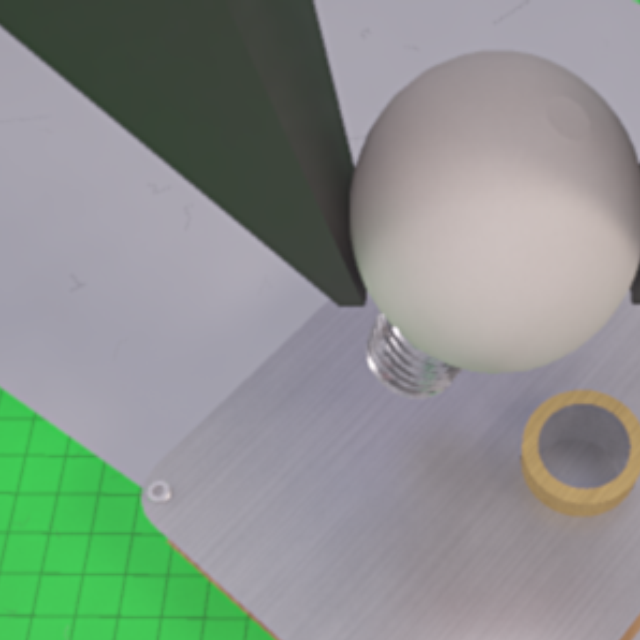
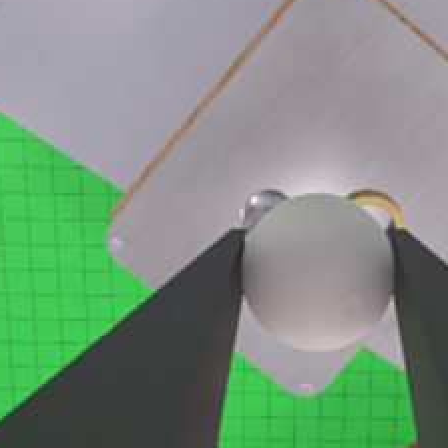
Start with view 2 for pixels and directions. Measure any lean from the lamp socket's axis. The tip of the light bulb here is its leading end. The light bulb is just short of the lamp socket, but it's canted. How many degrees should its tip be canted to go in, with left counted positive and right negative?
-24°

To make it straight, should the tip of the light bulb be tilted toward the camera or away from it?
The tip should be tilted 3° away from the camera.

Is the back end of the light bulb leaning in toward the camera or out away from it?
away

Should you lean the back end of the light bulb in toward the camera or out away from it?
toward

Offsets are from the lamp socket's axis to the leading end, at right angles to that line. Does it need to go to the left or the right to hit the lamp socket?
right

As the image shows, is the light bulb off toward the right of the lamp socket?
No

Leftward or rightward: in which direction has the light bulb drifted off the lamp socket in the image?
Leftward

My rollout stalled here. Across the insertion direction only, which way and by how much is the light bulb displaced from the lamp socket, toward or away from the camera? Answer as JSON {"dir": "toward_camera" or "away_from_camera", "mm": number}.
{"dir": "toward_camera", "mm": 11.0}
